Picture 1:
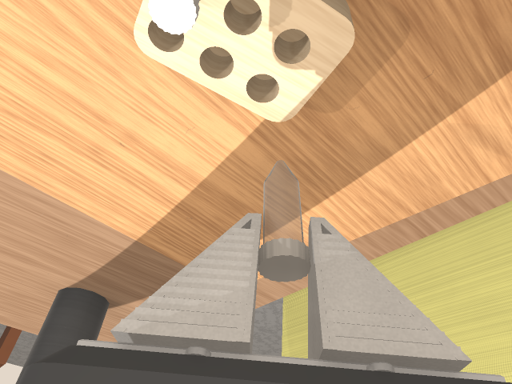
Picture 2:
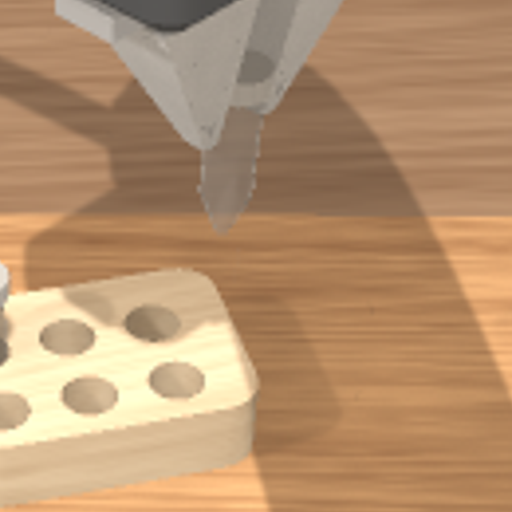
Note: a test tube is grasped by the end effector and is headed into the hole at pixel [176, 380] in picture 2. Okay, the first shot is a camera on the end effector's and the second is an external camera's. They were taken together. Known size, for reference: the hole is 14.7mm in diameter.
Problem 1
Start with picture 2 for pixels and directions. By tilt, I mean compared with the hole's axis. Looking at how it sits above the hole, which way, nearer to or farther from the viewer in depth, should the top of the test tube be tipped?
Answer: Toward the viewer
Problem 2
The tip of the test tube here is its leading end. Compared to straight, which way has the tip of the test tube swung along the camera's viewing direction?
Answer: Toward the camera
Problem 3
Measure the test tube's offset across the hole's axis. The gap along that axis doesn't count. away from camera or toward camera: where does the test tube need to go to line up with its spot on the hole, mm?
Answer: toward camera, 5.0 mm
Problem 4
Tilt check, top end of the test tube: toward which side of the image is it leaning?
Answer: Right
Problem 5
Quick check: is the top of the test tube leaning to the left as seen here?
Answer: No.
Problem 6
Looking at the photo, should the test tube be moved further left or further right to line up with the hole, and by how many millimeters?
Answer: Further left, 8.5 mm
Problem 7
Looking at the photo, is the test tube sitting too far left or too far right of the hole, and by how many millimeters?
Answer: Too far right, 8.5 mm
